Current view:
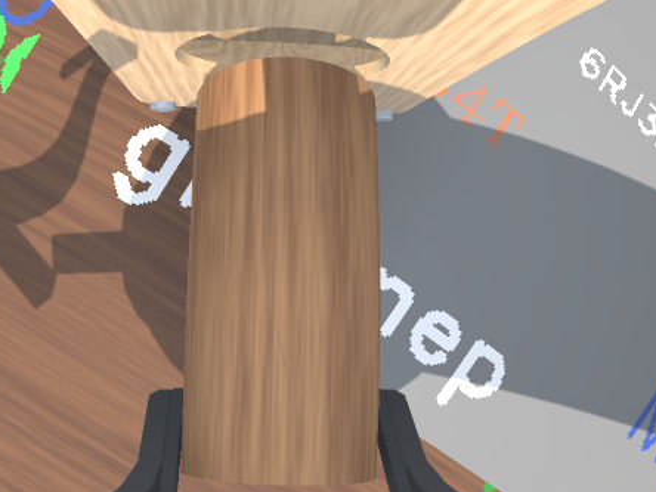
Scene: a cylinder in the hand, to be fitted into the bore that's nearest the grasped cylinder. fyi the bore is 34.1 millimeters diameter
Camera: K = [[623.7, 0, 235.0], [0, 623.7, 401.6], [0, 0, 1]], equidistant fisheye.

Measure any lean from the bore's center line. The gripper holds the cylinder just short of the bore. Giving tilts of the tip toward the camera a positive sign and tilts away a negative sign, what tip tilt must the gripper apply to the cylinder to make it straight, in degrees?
+18°
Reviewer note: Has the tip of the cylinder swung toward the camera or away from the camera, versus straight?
The tip has swung 18° away from the camera.
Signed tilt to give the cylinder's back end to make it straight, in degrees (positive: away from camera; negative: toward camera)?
+18°
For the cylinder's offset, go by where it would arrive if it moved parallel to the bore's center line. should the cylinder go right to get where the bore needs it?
no
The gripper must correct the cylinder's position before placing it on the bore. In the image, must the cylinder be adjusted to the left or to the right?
To the left
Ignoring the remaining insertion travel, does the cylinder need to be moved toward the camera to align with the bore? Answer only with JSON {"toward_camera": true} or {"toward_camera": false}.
{"toward_camera": true}
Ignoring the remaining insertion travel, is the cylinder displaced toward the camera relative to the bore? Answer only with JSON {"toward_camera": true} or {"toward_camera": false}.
{"toward_camera": false}
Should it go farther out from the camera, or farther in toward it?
Farther in toward the camera, 12 mm.
